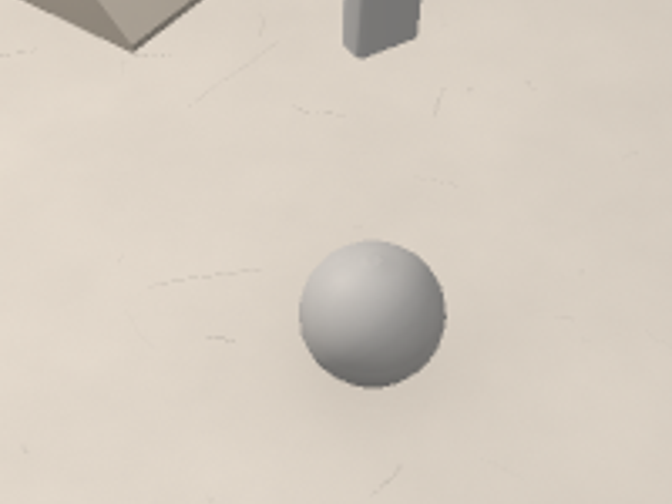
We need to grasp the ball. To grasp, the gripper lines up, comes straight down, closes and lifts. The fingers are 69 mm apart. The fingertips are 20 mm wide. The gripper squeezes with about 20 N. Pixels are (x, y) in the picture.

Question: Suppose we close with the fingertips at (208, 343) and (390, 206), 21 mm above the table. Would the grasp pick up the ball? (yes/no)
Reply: no
